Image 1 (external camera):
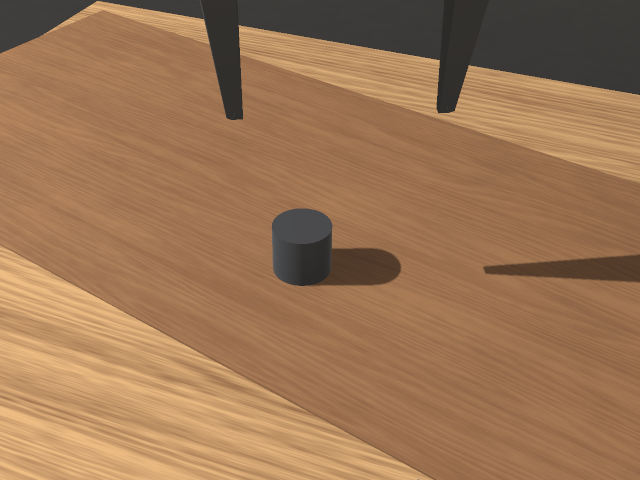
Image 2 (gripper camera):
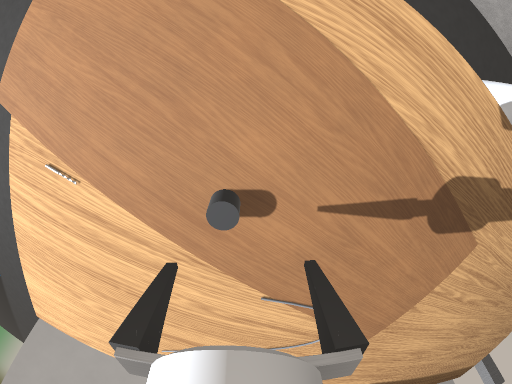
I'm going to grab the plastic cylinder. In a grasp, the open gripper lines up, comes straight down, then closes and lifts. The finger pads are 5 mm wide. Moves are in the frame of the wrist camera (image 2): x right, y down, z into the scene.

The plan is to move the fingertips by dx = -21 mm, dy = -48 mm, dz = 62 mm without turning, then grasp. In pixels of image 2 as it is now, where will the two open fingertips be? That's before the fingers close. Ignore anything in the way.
[174, 194] and [268, 191]

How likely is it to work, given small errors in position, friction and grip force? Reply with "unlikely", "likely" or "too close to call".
unlikely

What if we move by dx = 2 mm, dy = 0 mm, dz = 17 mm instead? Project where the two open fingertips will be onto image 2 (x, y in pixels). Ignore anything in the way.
[187, 258] and [303, 256]

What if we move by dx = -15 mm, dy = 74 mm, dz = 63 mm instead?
[187, 314] and [273, 315]

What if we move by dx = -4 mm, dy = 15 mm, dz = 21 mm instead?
[182, 274] and [293, 273]

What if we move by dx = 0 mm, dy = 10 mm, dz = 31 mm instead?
[189, 265] and [296, 263]
